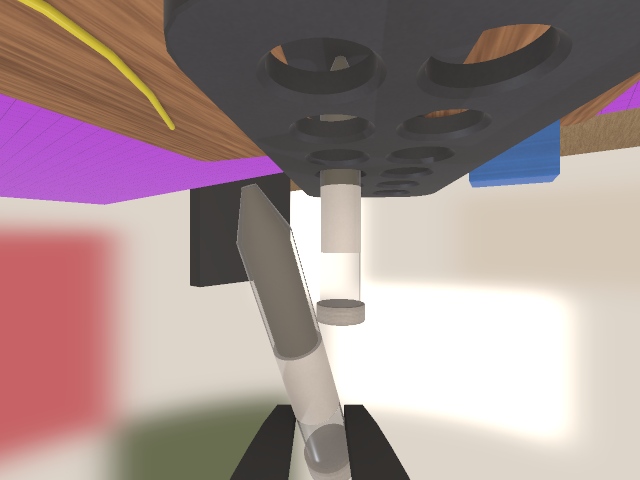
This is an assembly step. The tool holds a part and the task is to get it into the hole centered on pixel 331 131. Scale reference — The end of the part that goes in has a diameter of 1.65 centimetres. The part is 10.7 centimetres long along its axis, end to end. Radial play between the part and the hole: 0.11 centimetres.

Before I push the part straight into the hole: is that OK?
Not yet. Swing the part's tail end 15 degrees to the left and 18 degrees nearer to the camera, pivoting on its leading end. Shift the part 22 mm to the right and 12 mm nearer to the camera. Then push it straight in.
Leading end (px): (248, 185)
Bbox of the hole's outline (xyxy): [294, 116, 369, 142]
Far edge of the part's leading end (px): (249, 184)
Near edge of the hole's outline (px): (337, 117)
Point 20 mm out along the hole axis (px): (331, 211)
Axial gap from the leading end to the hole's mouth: 12 mm
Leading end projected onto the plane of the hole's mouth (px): (249, 142)
